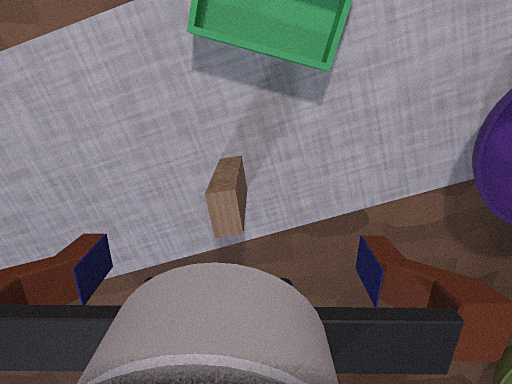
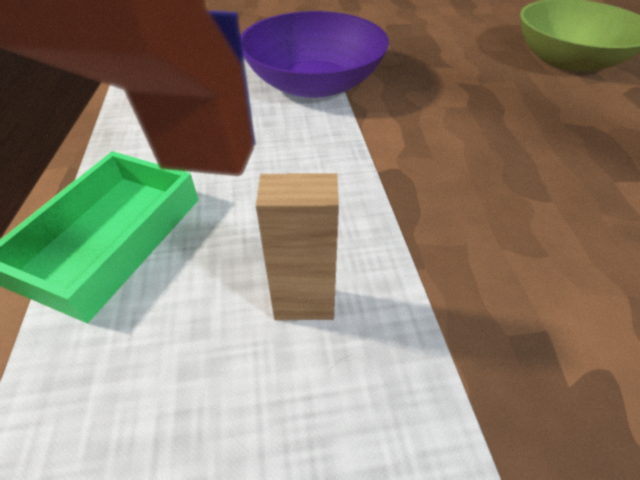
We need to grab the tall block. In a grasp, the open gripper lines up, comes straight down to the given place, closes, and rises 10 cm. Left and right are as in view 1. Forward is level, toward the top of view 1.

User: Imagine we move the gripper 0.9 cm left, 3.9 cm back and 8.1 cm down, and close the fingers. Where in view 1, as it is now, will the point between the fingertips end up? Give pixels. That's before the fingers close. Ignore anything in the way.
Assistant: (231, 237)

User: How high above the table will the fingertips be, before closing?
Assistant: 4.7 cm

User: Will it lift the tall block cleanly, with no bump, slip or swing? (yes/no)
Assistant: no

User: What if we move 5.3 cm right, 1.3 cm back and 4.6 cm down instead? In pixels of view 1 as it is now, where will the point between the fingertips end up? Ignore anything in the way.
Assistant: (329, 227)

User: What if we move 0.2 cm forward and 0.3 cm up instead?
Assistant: (232, 250)

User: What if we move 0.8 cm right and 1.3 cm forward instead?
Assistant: (251, 224)

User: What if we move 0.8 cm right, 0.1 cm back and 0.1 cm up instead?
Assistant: (251, 253)
